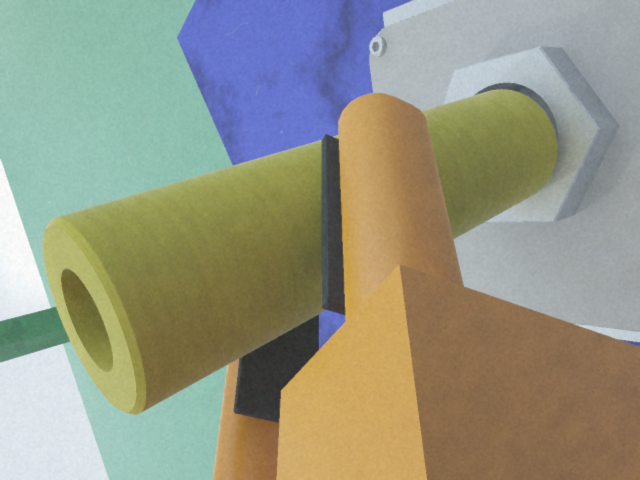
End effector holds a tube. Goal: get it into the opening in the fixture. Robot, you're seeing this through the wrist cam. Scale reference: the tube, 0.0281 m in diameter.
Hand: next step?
Tilt the tube's rear end 8° up in the image, pivoting on its tip. Move the tube 1.3 mm up in the image and 1.0 mm away from the camera. Then push it straight in.
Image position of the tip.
[501, 147]
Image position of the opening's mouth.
[501, 142]
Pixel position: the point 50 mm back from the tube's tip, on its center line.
[365, 204]
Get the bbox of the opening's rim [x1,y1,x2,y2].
[453, 82, 558, 199]
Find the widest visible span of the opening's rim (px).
117 px
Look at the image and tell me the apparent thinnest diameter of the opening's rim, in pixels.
105 px
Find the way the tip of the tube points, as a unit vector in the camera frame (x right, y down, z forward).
[0.72, -0.32, 0.61]
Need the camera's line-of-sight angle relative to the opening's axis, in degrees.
30°
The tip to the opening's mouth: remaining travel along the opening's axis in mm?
2.0 mm
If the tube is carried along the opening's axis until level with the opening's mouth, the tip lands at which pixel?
[505, 146]
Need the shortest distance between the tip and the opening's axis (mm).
1.6 mm
